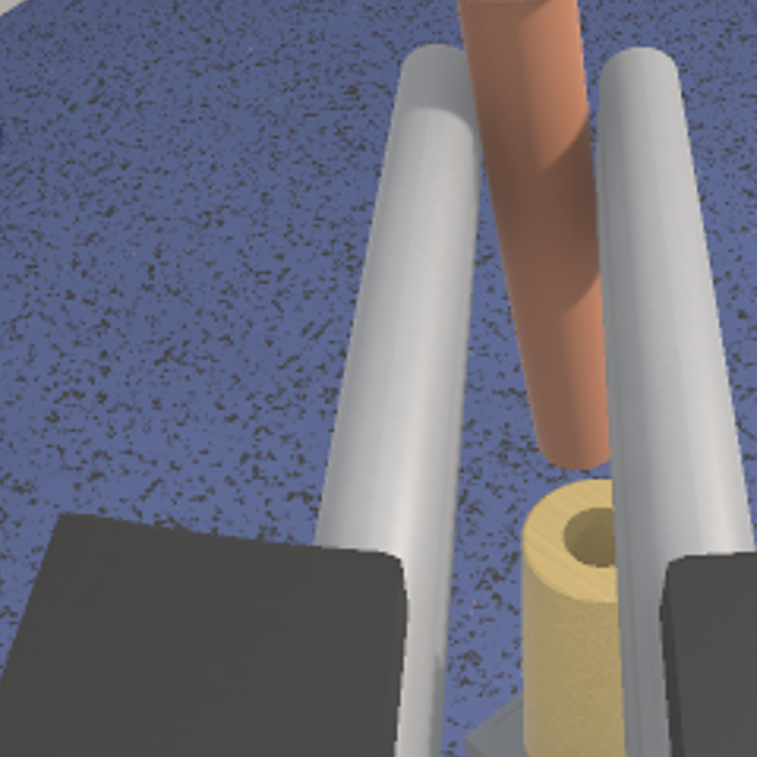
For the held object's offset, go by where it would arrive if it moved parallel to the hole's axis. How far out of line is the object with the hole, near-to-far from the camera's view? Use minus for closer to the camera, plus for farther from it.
-1.3 mm
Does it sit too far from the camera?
No.
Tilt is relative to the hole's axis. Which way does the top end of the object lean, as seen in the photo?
Left
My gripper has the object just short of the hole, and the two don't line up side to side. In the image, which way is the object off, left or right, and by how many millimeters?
Left, 3.2 mm
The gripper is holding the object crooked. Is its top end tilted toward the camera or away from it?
toward
